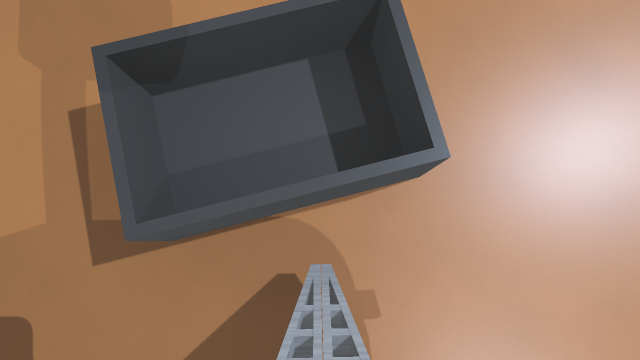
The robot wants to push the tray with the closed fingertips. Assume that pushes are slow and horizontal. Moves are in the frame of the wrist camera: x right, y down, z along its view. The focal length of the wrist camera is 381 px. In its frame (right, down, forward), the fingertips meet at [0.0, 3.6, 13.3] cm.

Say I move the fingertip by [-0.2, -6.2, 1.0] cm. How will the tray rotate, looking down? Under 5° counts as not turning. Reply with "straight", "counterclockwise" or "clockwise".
counterclockwise

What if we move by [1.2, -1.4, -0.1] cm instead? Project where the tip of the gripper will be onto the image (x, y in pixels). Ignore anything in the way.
[357, 243]

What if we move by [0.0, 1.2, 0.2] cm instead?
[321, 314]
